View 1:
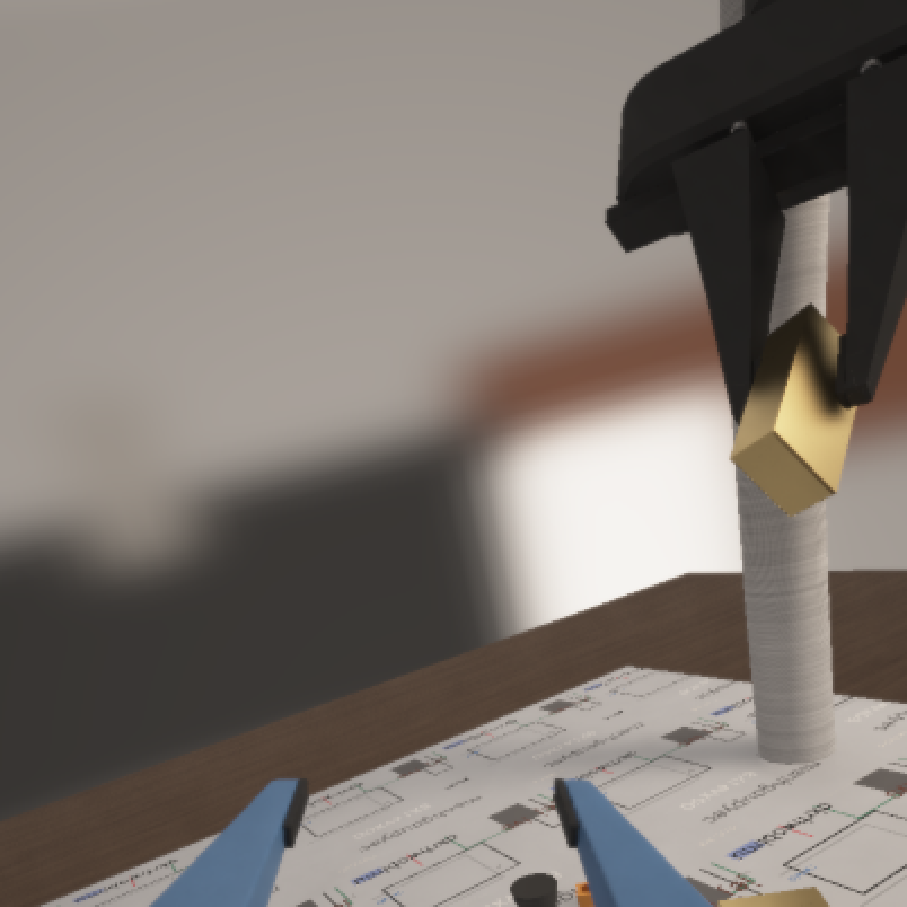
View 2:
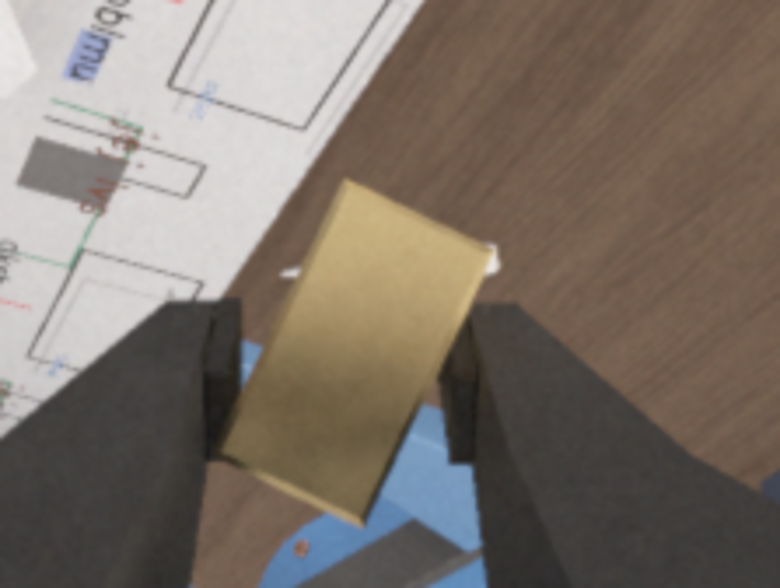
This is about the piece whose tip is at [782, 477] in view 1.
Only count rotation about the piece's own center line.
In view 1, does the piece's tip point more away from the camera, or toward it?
toward
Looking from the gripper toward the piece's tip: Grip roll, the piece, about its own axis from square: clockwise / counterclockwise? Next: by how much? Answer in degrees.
clockwise, 25°
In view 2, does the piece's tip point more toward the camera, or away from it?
away
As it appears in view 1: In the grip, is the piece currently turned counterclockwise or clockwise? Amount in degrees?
counterclockwise, 25°
